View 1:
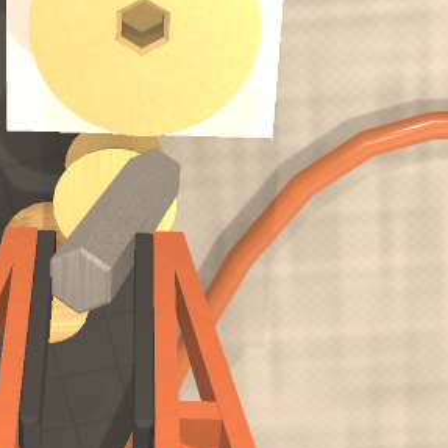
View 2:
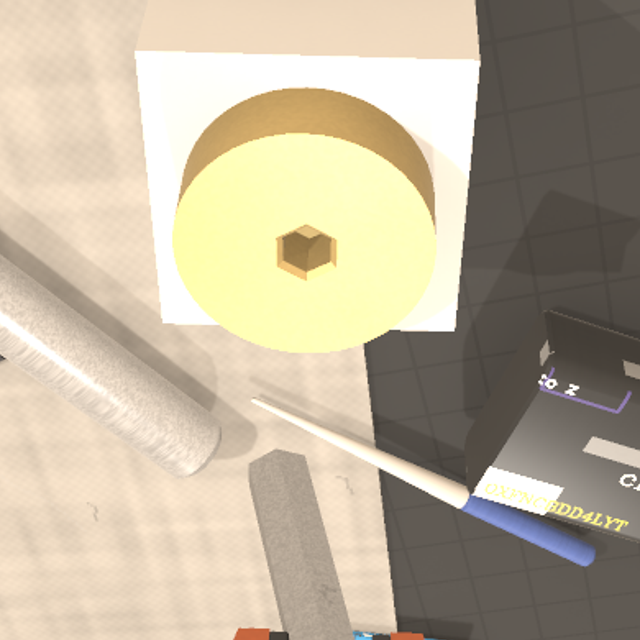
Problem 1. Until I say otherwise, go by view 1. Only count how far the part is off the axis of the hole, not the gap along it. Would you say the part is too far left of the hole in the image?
No
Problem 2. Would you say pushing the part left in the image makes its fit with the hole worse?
No
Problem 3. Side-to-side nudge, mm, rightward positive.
-1 mm
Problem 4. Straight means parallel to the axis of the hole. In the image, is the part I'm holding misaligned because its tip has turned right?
Yes
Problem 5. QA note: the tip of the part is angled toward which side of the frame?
Right
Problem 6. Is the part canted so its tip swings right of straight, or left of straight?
Right
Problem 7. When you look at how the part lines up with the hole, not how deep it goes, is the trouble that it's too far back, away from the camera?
Yes
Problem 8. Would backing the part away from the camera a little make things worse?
Yes
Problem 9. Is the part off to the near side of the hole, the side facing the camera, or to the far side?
far
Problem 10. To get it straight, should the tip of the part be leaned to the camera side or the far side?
Lean it 6° to the camera side.
